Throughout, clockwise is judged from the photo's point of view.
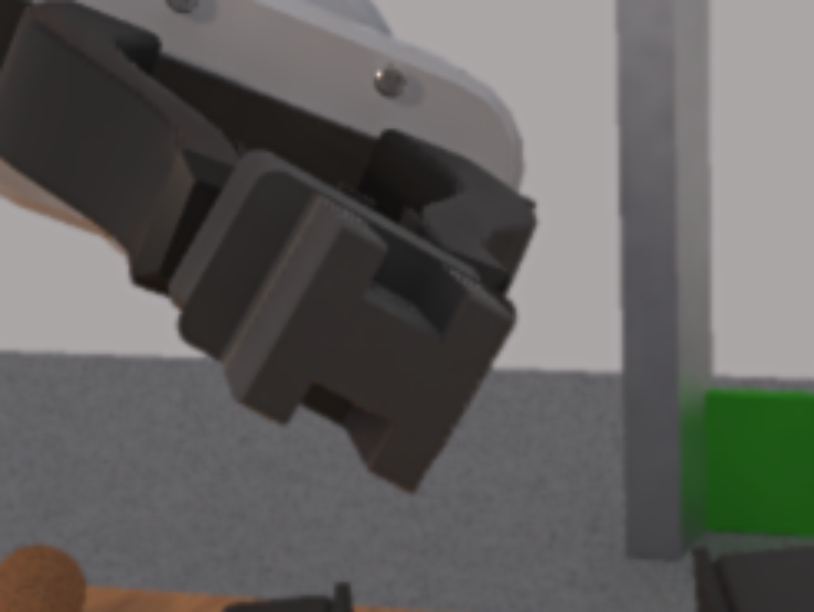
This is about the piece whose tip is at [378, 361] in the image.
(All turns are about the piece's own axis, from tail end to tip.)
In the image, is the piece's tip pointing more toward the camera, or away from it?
Toward
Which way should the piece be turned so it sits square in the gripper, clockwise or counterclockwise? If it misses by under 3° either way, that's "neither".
Counterclockwise
